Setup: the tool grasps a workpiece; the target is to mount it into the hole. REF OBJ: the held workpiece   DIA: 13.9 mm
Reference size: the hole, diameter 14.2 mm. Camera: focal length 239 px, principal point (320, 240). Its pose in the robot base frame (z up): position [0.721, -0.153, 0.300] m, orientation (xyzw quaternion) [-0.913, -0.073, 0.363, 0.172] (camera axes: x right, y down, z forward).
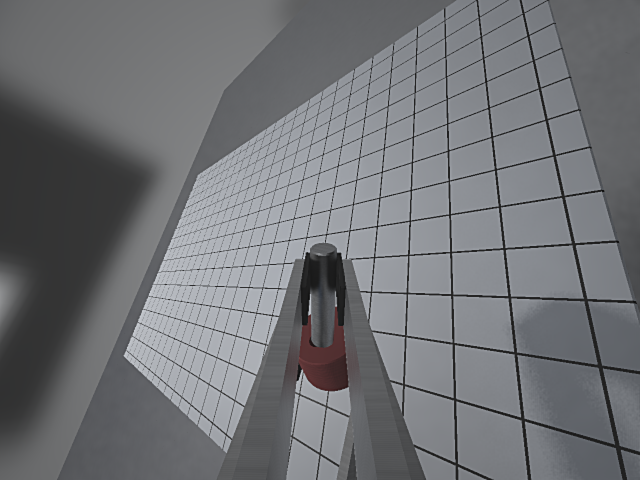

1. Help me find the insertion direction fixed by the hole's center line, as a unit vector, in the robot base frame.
[-0.04, -0.64, -0.77]
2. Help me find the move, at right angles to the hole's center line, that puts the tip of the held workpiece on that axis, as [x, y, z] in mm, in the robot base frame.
[-19.7, 8.1, -5.7]
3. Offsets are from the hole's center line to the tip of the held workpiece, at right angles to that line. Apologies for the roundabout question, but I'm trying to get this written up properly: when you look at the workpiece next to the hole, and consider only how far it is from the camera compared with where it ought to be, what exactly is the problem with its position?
It's too close to the camera
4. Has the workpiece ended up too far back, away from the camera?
No
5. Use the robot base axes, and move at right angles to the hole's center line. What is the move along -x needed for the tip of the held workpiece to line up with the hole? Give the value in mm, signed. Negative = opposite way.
19.7
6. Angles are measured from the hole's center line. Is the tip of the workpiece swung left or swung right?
It's swung left.
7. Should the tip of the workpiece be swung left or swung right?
It should be swung right.
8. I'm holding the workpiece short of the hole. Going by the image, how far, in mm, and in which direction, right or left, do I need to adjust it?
2.7 mm, left
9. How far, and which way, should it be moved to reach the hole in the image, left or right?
2.7 mm left
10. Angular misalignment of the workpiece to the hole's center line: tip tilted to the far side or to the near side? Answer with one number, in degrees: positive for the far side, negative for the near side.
6
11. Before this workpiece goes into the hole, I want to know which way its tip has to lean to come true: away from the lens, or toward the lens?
Toward the lens
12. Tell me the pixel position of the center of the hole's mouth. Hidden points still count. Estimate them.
(318, 339)
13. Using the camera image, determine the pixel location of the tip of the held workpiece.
(322, 339)
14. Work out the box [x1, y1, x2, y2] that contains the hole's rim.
[309, 331, 327, 347]
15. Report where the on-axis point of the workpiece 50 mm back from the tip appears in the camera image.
(323, 270)
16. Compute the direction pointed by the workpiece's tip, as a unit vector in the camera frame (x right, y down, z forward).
[0.00, 0.91, 0.42]
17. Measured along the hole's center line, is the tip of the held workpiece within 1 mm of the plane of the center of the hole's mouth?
No
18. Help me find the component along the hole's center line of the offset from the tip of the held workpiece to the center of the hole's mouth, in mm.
18.7 mm
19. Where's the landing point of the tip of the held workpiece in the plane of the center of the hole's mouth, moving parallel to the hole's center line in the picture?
(331, 360)
